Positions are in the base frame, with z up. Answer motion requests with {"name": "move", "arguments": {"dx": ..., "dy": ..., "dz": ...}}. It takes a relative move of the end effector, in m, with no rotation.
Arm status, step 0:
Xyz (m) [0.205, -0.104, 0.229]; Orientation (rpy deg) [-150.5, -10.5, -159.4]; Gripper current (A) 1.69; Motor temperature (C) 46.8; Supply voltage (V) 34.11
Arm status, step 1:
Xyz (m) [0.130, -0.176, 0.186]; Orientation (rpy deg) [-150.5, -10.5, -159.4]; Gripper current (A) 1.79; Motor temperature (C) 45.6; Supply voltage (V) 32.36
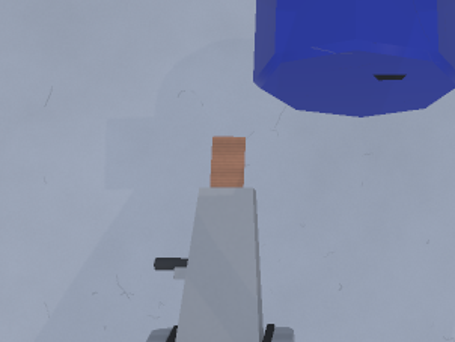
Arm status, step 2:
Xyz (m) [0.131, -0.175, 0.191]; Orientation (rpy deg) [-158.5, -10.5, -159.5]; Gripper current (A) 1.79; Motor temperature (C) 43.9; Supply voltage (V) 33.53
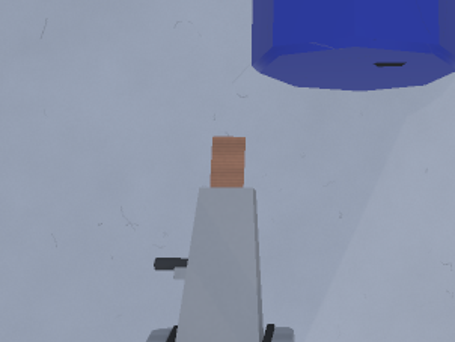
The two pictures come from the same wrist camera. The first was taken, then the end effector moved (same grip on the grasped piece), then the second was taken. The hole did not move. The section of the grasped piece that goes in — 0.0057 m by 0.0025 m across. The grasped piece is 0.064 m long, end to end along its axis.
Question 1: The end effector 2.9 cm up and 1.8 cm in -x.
{"name": "move", "arguments": {"dx": -0.018, "dy": 0.000, "dz": 0.029}}
